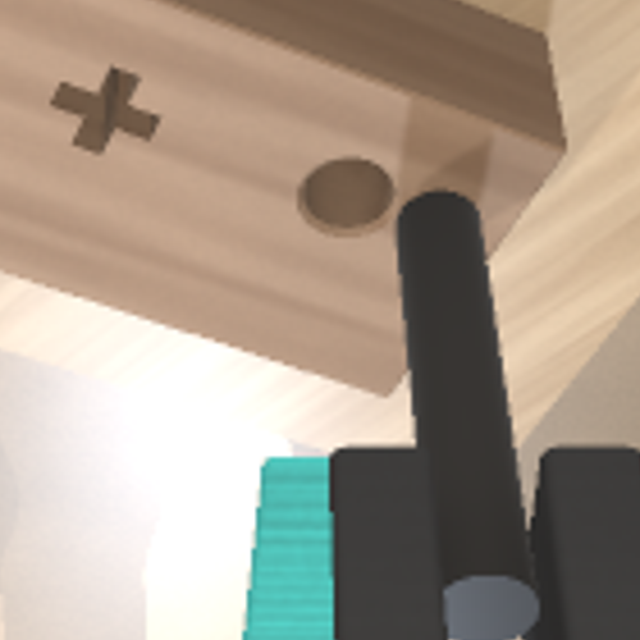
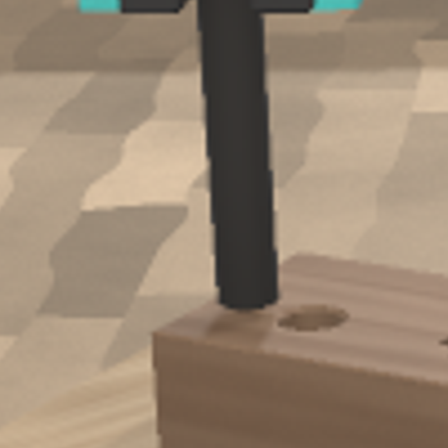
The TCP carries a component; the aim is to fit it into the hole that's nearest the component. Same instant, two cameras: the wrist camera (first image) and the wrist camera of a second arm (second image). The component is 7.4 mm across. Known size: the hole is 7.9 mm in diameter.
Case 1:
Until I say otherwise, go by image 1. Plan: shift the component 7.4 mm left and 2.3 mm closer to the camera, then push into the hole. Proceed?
Not yet. Swing the component's back end 3° farther from the camera, pivoting on its tip. Then make that move, and guide it straight in.
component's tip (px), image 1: (437, 224)
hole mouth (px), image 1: (349, 198)
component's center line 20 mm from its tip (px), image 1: (457, 381)
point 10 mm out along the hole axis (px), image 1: (353, 276)
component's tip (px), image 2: (248, 298)
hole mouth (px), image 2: (310, 317)
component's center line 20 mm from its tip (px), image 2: (237, 136)
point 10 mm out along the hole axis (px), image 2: (307, 236)
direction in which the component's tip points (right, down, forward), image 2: [0.05, 0.86, 0.51]
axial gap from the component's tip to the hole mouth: 1.8 mm
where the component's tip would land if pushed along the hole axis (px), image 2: (248, 313)
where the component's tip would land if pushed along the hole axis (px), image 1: (436, 211)

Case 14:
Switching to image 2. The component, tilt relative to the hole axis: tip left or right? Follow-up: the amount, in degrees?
1° right
